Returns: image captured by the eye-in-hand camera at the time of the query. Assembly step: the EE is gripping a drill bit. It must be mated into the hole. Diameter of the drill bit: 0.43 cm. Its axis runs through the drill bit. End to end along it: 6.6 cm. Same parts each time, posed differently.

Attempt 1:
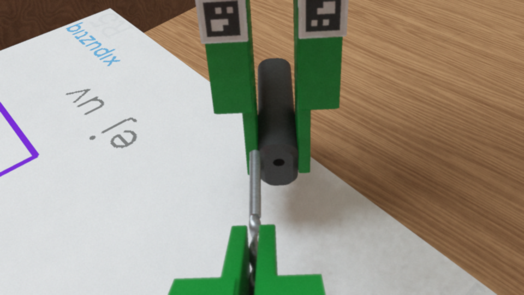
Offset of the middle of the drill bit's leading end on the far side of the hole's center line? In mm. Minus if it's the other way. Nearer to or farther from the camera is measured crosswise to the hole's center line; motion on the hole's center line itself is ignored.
-14

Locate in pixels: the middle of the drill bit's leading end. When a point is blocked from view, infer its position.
(255, 152)

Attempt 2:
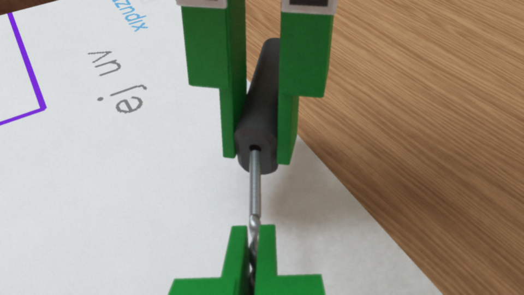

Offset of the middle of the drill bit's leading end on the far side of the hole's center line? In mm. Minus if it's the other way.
+2

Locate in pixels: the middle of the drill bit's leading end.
(255, 153)

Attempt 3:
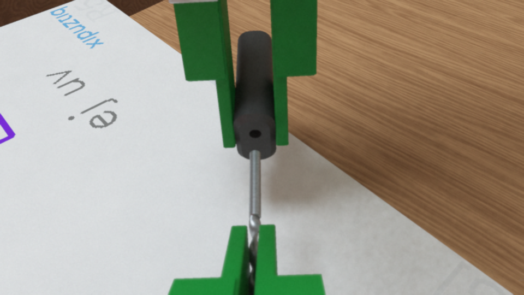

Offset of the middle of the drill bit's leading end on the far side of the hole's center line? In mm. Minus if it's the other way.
0

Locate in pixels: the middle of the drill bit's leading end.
(255, 153)

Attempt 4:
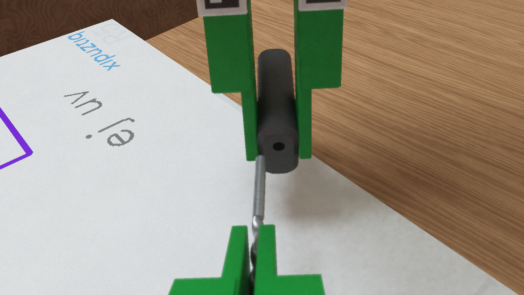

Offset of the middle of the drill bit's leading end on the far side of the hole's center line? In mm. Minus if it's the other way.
0

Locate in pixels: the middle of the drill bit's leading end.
(261, 158)

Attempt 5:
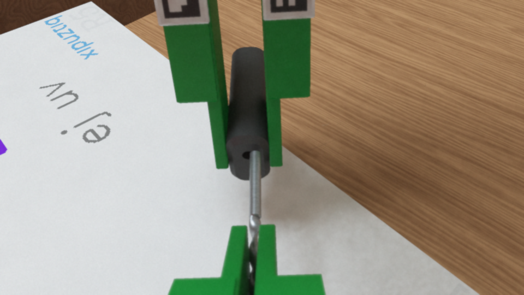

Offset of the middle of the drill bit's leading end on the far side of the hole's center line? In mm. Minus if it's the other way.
-3

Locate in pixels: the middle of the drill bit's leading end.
(255, 153)

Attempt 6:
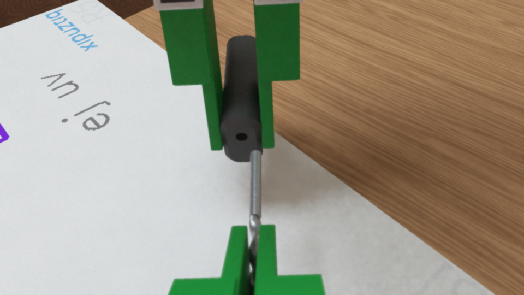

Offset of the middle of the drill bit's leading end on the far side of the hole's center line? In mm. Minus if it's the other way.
-4

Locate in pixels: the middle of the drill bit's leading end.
(255, 152)

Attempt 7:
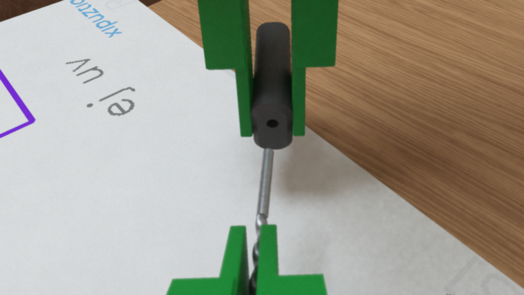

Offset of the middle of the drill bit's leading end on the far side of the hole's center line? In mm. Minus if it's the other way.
0

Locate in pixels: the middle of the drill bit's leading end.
(268, 151)

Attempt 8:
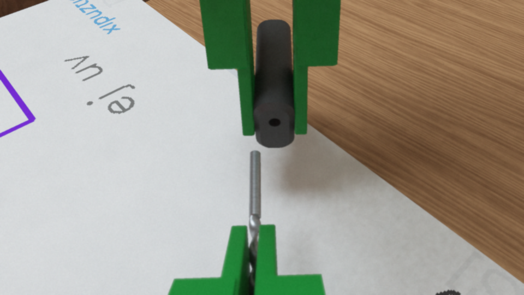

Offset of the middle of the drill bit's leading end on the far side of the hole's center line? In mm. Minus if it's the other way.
+1

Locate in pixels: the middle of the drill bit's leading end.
(255, 153)
